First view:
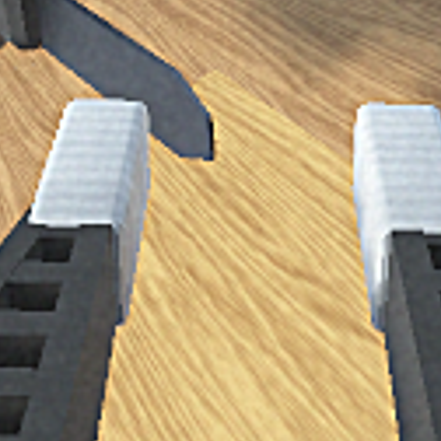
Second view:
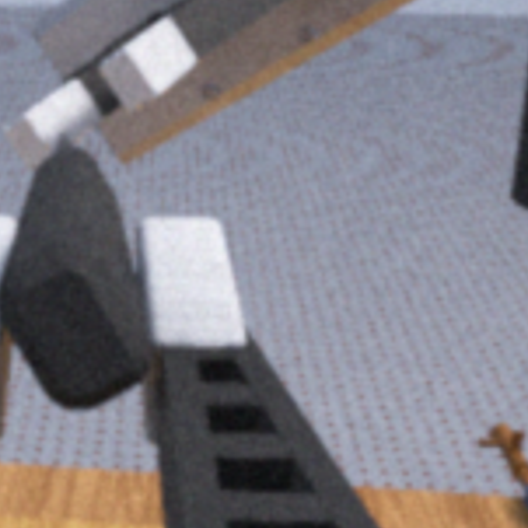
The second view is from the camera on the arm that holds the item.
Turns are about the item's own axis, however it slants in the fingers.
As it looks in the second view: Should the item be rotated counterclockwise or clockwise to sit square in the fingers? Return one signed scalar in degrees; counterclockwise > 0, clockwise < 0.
-31

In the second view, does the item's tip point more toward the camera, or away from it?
away

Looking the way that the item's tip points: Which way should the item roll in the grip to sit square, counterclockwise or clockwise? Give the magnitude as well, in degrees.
31 degrees clockwise

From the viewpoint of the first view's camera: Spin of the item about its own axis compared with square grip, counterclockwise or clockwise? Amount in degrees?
31 degrees clockwise

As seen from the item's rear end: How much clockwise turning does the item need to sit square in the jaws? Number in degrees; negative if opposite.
31
